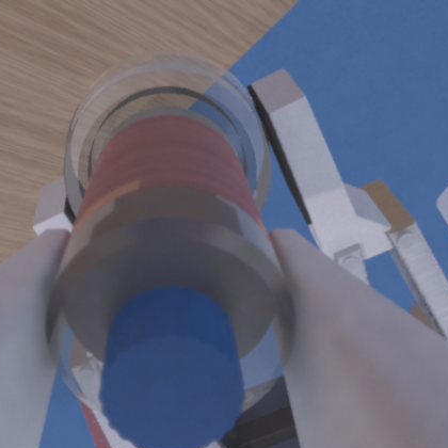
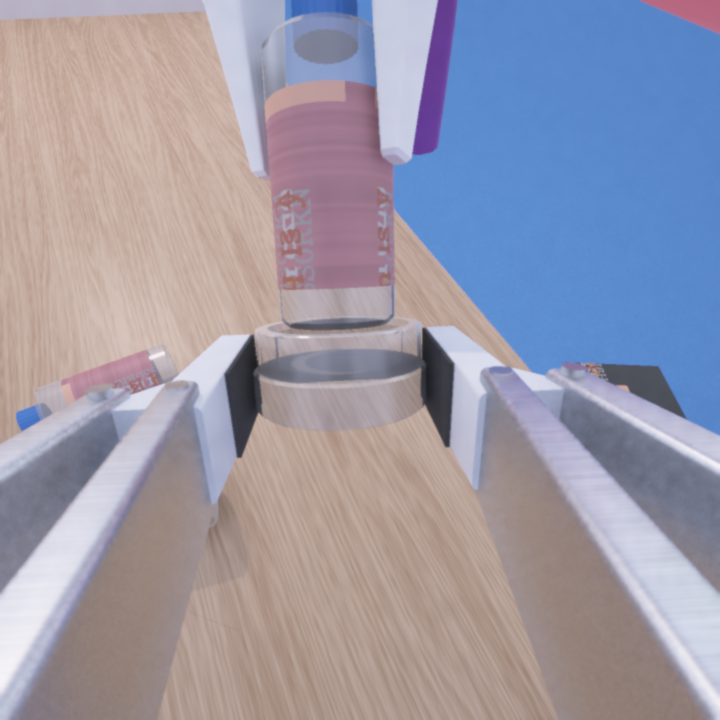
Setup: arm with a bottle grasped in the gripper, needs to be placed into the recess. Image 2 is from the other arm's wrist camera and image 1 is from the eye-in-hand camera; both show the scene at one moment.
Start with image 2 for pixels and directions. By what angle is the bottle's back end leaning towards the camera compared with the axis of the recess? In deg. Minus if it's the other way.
0
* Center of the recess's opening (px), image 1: (167, 177)
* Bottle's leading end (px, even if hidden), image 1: (167, 177)
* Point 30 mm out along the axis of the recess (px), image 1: (167, 224)
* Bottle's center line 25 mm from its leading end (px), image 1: (168, 215)
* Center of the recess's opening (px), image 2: (338, 324)
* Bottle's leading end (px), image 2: (338, 323)
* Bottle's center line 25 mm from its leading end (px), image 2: (334, 236)
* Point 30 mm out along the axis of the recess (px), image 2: (333, 218)
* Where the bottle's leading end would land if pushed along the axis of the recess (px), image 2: (338, 324)
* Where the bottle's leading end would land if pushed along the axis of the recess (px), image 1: (167, 177)
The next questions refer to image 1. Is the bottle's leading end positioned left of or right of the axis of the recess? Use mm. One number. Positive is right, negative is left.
0
